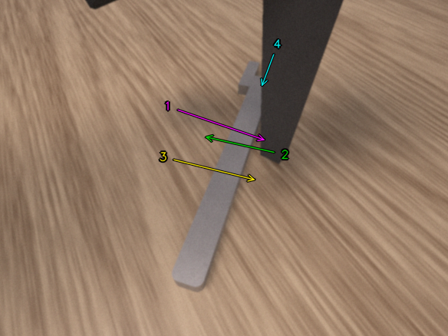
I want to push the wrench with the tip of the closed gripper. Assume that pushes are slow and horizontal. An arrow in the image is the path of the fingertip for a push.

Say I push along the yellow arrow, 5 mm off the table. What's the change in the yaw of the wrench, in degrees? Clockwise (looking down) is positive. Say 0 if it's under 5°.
-20
